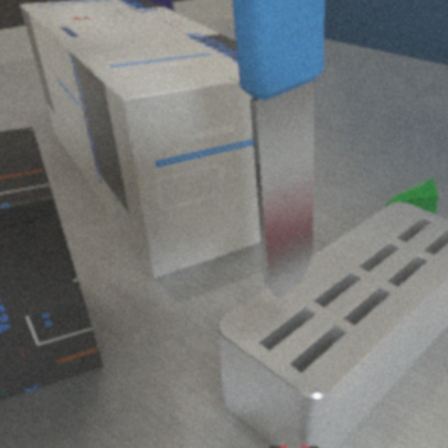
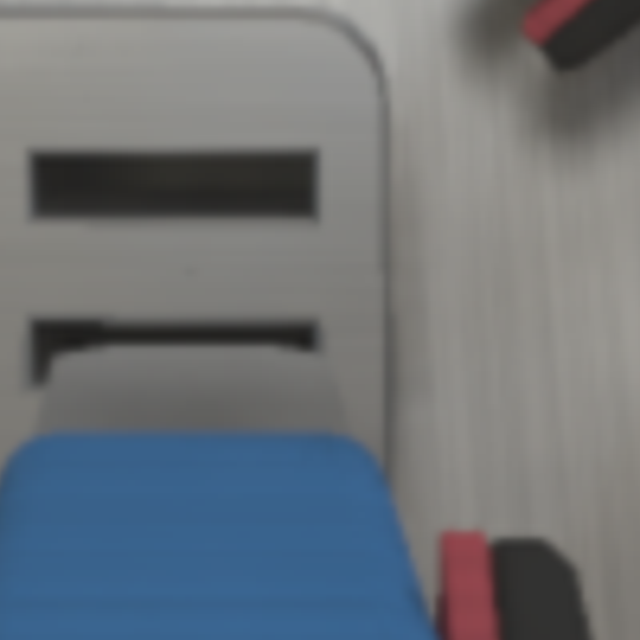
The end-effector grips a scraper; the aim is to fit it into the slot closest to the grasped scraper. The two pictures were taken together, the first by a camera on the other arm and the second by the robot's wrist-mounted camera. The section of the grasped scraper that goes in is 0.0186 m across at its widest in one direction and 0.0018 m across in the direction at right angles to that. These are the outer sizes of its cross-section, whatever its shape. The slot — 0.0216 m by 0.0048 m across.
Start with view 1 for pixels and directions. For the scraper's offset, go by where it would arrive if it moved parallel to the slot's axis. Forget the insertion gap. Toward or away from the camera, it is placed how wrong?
Too much toward the camera
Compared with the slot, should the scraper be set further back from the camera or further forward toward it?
Further back
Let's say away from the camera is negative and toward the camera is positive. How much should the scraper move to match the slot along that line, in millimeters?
-3.5 mm
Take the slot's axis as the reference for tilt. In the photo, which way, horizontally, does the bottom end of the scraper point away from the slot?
Right
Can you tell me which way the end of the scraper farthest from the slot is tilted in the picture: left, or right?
Left
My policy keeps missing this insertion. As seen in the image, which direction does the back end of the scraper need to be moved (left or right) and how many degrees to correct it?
Right, 3 degrees
